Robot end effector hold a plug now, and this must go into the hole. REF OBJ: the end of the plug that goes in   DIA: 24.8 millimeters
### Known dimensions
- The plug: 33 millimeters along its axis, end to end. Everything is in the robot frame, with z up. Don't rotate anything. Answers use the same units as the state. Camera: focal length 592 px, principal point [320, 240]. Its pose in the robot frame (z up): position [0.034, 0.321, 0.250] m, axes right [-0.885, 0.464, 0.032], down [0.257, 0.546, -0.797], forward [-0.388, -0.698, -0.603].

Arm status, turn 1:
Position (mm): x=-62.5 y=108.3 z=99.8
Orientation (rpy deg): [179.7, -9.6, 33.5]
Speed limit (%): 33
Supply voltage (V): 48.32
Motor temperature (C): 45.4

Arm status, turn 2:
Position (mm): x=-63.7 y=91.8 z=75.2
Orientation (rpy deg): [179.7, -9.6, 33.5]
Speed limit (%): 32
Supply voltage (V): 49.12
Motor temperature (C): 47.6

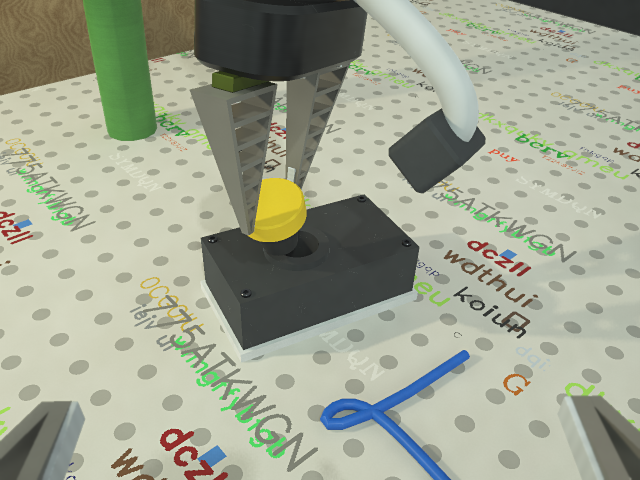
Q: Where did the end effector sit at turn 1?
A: x=-62.5 y=108.3 z=99.8

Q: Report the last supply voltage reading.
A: 49.12 V

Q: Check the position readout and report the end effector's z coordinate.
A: 75.2

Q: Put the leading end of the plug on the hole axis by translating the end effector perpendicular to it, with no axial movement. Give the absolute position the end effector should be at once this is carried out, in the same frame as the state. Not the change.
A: x=-76.5 y=85.9 z=75.2
